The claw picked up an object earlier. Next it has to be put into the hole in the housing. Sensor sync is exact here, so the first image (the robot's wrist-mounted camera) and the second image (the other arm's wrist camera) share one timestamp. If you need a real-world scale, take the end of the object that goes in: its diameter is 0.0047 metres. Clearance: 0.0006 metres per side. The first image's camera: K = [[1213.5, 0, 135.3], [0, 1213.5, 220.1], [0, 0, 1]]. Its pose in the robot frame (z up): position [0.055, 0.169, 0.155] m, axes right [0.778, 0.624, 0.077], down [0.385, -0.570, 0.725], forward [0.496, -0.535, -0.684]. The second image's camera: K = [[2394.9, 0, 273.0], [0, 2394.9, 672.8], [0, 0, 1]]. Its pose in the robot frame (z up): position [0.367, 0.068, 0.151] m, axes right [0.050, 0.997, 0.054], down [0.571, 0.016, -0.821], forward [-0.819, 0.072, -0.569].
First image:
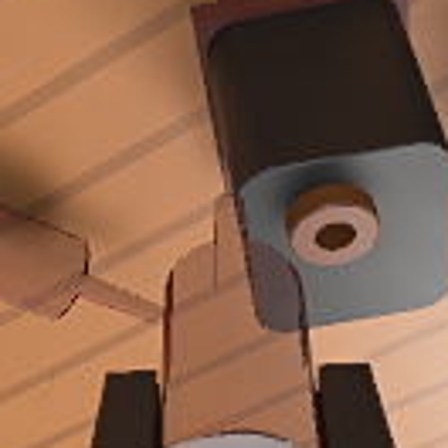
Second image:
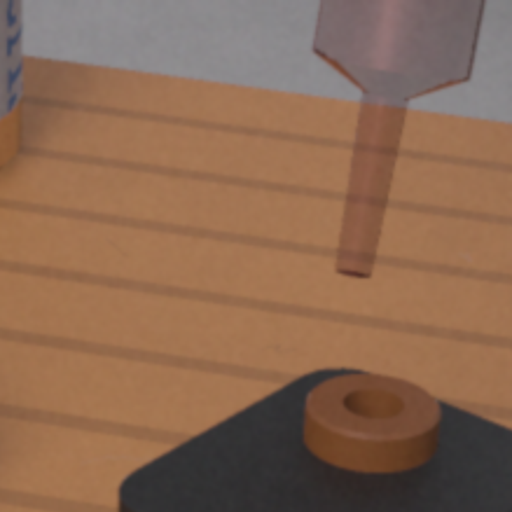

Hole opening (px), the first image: [335, 236]
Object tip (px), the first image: [229, 203]
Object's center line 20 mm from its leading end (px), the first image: [233, 290]
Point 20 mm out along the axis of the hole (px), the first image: [364, 349]
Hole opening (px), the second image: [373, 403]
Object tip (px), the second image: [352, 273]
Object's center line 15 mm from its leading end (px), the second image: [379, 126]
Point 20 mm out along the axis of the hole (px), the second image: [390, 210]
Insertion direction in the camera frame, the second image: [-0.05, 0.82, 0.57]
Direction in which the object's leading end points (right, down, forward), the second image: [-0.17, 0.93, 0.33]
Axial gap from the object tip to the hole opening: 4.0 mm
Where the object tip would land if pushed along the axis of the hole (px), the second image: [349, 309]
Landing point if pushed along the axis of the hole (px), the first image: [225, 182]

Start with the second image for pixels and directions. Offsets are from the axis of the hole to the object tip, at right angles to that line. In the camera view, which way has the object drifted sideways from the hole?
To the left

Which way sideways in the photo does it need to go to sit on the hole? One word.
right

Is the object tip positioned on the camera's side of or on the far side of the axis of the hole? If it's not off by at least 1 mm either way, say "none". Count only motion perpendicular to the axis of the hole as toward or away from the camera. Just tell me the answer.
Far side

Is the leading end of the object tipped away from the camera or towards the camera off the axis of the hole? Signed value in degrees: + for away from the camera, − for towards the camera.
-15.7

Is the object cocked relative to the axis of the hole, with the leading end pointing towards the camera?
Yes

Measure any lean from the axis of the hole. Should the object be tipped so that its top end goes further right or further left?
left

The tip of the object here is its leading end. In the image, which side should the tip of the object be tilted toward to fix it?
Right

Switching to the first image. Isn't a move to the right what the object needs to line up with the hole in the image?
Yes

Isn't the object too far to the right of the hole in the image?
No
